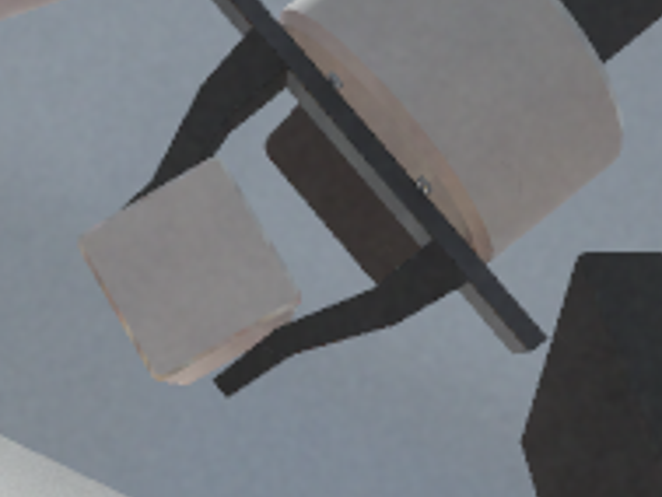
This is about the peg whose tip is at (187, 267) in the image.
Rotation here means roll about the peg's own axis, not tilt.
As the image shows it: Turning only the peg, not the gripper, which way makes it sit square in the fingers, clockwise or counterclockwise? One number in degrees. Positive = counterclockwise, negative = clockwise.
9.3
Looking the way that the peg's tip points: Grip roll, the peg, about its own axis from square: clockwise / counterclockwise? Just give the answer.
Counterclockwise
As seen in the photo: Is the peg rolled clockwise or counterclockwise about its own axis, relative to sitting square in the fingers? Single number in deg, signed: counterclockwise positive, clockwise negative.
-9.3
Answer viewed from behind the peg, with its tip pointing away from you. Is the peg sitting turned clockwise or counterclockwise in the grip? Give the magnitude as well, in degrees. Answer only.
9.3° counterclockwise
